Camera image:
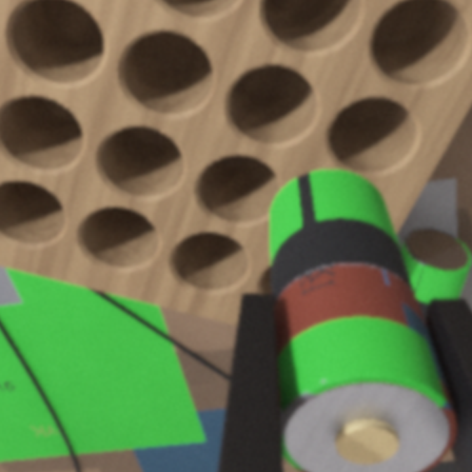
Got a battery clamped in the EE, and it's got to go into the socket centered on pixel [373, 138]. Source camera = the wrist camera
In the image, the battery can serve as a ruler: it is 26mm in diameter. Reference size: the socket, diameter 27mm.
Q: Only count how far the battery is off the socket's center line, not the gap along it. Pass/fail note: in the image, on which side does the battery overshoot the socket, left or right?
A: Left

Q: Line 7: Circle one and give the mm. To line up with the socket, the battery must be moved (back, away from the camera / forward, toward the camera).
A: Back, away from the camera, 15.7 mm

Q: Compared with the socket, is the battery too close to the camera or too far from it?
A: Too close

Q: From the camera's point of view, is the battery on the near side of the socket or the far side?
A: The near side.
